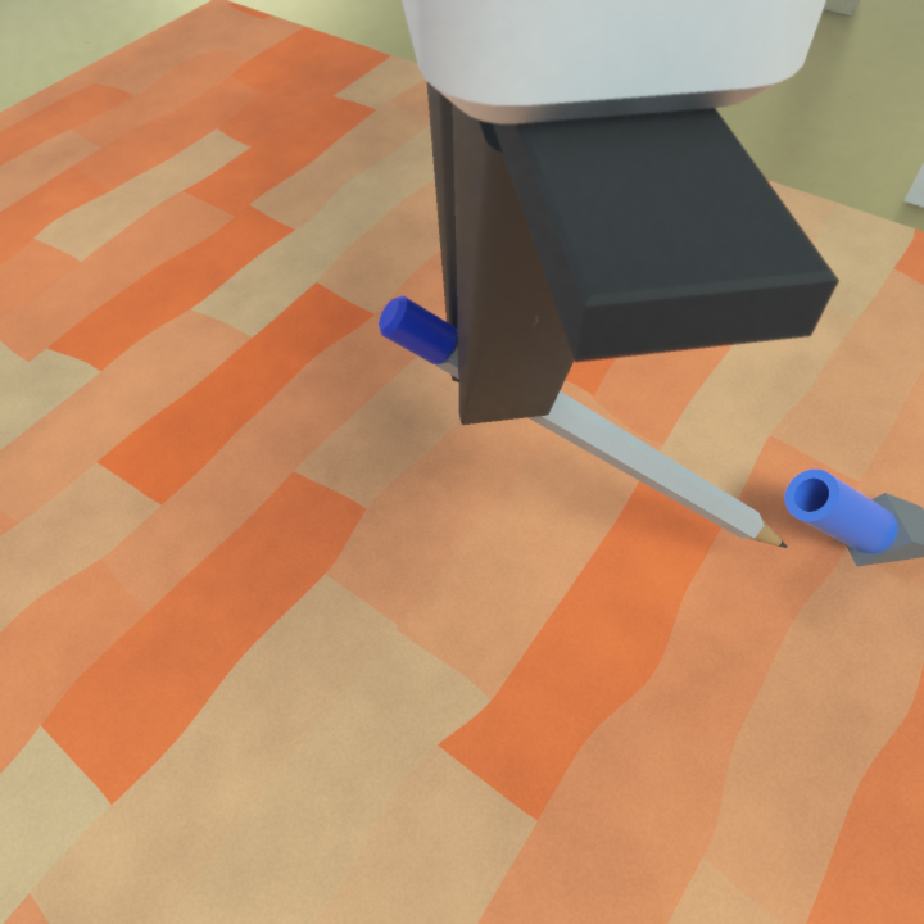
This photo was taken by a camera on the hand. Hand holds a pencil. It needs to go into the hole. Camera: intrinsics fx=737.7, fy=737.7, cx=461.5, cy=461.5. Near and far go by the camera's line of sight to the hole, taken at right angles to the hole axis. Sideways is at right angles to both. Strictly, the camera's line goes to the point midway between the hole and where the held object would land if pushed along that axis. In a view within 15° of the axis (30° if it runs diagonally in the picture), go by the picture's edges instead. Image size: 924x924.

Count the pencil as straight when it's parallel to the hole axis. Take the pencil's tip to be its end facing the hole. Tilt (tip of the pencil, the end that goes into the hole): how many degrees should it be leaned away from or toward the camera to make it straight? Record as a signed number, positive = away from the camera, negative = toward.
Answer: 4°

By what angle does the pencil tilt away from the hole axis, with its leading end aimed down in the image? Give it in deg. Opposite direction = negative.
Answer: 3

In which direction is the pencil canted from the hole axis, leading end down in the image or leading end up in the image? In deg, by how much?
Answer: down, 3°

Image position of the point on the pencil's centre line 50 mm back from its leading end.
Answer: [672, 479]

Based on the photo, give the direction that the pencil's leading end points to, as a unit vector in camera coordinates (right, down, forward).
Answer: [0.76, 0.37, 0.53]

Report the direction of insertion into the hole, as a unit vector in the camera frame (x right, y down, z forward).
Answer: [0.75, 0.30, 0.59]

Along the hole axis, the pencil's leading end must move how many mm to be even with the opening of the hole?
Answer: 1.9 mm

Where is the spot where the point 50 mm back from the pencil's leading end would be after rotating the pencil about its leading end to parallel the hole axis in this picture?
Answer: [677, 495]

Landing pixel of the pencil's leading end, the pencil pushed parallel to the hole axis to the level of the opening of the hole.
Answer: [789, 548]
